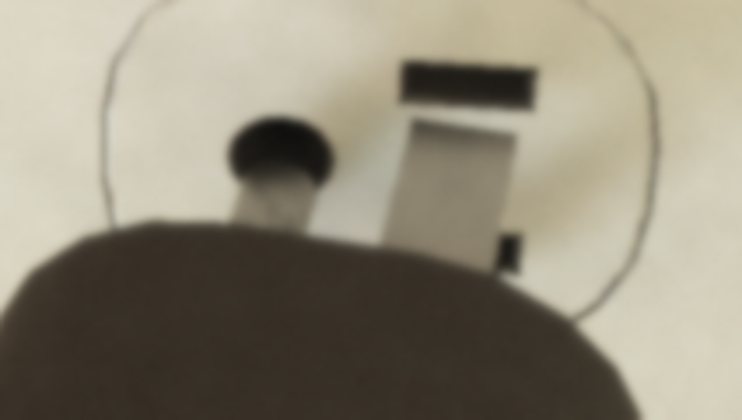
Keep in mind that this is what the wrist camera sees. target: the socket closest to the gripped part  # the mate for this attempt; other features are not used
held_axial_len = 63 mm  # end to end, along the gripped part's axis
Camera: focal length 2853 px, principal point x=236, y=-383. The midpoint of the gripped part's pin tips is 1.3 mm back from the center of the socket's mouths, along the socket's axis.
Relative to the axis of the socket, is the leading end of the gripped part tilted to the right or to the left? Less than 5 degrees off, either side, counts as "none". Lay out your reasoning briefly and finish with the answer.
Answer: Leading end at x=375, y=202
10 mm back along its center line: x=345, y=311
If it were straight, that would be at x=370, y=315
The difference has a component of 24.8 px to the left
At about 17.36 px/mm, that's 24.8 / 17.36 = 1.4 mm
Its back end leans asin(1.4 / 10) = 8° that way, so its leading end points to the right
Answer: Right
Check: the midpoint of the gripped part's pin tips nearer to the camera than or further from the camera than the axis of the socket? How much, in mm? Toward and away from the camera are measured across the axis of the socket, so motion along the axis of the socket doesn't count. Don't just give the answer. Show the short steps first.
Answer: Leading end at x=375, y=202, socket at x=377, y=164
Gap along the axis ≈ 1.3 mm
Pushed straight in, it lands at x=375, y=189
Its miss has a component of 24.5 px further from the camera
Scale that way ≈ 12.91 px/mm
Offset = 24.5 / 12.91 = 1.9 mm
Answer: 1.9 mm further
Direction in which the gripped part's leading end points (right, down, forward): [0.21, -0.45, 0.87]
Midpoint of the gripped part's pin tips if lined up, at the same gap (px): x=376, y=178
